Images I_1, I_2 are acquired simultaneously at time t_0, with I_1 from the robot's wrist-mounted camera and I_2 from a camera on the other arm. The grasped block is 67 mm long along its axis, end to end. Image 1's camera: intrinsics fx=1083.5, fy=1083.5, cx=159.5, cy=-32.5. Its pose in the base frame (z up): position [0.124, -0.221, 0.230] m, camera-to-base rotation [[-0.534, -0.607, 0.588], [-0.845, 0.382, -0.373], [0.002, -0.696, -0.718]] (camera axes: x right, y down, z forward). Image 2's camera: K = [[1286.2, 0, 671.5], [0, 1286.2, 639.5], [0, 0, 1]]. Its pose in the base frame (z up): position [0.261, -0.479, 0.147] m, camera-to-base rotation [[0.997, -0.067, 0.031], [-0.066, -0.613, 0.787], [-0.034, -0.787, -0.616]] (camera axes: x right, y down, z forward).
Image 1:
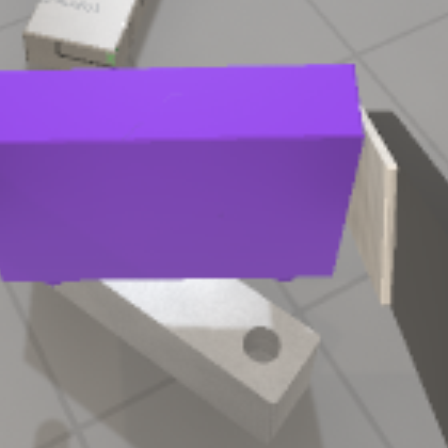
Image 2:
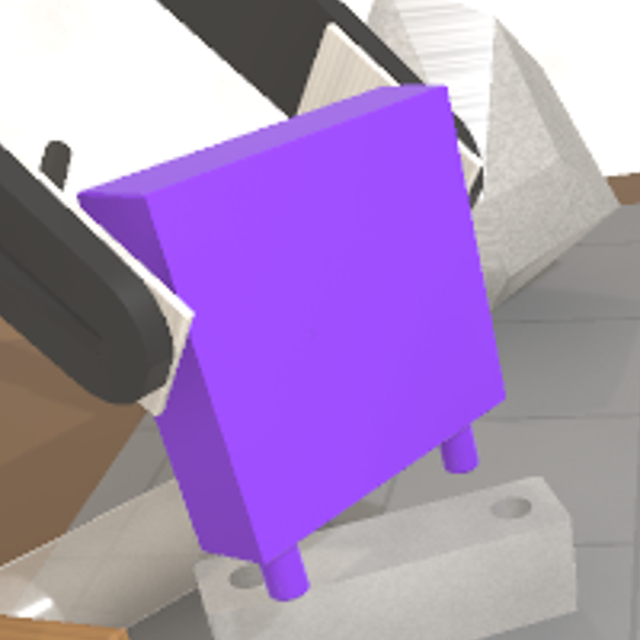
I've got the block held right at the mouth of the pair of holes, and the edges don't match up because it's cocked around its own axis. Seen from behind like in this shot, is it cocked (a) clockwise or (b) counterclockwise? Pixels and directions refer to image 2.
b

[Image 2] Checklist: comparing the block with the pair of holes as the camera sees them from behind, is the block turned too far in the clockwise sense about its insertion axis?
No

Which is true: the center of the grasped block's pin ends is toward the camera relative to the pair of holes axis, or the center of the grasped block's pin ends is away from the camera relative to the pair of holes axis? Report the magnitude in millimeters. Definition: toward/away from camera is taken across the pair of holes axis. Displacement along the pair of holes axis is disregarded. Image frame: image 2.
Toward, 0.4 mm

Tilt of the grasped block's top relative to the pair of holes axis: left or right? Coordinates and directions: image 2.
Left

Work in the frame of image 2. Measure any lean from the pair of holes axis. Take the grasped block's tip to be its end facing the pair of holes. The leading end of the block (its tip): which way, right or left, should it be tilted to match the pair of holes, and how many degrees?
Left, 3°

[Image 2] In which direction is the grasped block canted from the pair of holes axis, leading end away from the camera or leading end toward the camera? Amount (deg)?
Toward, 6 deg

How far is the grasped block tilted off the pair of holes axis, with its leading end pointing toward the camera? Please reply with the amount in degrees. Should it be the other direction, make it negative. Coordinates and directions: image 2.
6
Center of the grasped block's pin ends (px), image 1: (168, 269)
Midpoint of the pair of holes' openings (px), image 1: (167, 278)
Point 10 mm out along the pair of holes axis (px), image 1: (167, 254)
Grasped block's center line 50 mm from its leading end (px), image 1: (160, 153)
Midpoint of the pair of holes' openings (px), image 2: (385, 540)
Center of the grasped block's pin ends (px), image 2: (382, 525)
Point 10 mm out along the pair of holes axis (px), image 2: (375, 493)
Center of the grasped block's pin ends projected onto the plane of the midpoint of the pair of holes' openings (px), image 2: (385, 541)
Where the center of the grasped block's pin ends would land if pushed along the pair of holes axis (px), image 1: (168, 277)
